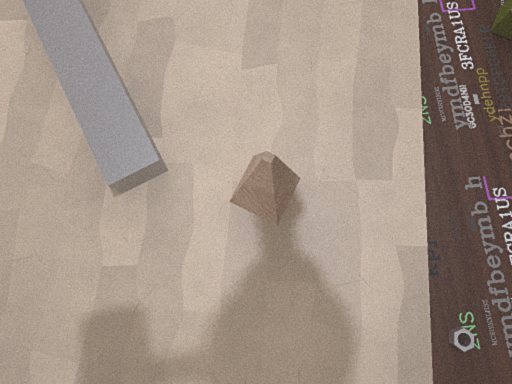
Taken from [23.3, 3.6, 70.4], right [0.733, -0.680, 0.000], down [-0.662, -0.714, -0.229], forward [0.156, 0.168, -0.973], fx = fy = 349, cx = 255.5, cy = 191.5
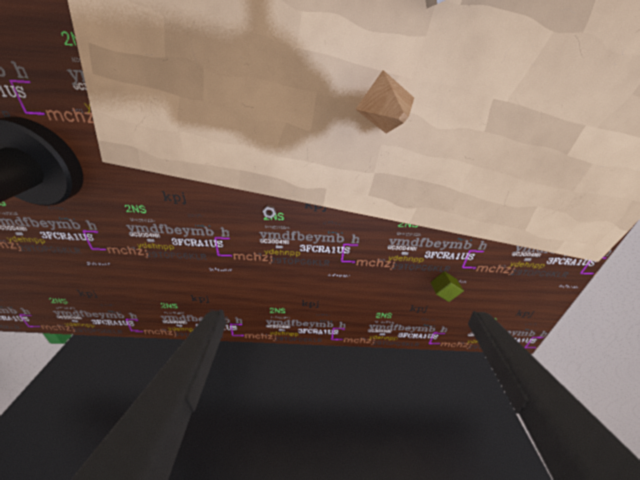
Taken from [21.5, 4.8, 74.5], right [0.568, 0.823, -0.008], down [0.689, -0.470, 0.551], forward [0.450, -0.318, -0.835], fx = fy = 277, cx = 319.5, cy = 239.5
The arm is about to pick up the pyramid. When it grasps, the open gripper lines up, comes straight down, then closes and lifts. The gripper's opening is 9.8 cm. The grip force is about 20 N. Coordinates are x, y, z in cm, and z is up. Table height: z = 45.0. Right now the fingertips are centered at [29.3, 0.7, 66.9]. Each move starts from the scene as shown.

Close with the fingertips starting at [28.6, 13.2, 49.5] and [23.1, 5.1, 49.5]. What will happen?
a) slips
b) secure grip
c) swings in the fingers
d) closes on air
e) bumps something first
d

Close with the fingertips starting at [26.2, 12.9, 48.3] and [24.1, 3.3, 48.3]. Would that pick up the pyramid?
No

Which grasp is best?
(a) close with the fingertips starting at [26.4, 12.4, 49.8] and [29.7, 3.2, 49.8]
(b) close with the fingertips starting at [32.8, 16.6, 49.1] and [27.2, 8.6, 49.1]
(a)

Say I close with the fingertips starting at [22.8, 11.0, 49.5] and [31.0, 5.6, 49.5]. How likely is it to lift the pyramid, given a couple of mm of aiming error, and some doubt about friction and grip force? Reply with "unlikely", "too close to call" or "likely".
too close to call
